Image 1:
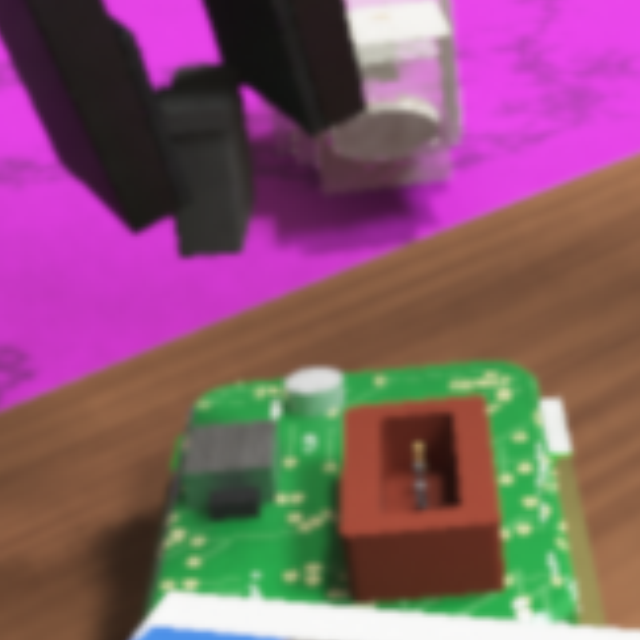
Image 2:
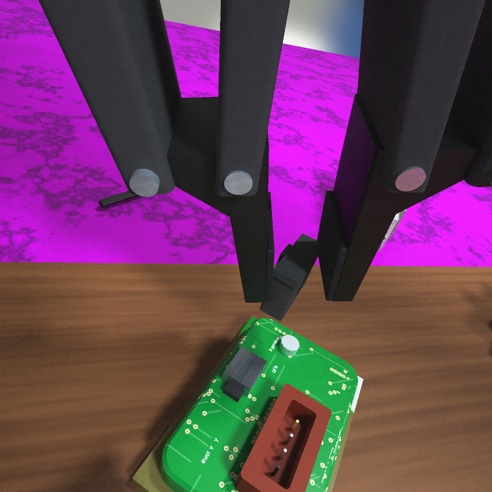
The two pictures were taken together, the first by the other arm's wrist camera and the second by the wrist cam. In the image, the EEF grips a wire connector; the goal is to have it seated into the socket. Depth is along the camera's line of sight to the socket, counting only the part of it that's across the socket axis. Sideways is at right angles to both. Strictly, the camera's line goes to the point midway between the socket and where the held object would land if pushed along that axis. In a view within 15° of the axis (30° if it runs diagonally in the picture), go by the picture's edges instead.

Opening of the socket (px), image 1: (418, 460)
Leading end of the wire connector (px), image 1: (218, 227)
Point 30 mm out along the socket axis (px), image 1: (386, 154)
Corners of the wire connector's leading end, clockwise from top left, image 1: (194, 202), (256, 196), (244, 254), (177, 260)
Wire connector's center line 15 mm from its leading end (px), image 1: (201, 88)
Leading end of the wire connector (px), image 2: (283, 295)
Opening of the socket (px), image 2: (290, 440)
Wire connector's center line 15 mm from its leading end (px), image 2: (300, 256)
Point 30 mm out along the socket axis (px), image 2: (337, 371)
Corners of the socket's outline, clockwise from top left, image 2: (292, 398), (317, 414), (288, 491), (258, 470)
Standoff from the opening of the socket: 1.6 cm
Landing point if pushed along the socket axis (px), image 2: (269, 329)
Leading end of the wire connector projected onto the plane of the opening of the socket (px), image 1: (237, 363)
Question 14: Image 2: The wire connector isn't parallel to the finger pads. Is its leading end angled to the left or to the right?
Left
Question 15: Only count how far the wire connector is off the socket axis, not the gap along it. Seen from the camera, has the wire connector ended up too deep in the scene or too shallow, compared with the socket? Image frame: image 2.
Too deep
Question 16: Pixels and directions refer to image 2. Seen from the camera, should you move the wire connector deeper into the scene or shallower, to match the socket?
Shallower
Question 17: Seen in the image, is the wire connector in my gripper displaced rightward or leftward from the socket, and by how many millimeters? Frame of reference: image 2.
Leftward, 18 mm
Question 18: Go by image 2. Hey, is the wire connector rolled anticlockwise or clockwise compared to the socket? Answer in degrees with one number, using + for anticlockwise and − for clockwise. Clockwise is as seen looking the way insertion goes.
0.1
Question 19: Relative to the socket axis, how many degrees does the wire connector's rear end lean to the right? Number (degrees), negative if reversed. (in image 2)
0.8
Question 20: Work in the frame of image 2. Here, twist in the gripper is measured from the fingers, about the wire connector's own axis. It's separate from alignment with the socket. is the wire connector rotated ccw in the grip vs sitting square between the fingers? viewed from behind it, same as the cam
no
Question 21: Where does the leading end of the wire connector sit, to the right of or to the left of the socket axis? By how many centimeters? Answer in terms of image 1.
Left, 1.7 cm
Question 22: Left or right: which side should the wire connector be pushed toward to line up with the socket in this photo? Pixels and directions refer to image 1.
right
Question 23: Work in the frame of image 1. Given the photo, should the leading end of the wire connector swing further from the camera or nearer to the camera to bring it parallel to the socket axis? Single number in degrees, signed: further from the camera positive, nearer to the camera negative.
1.3
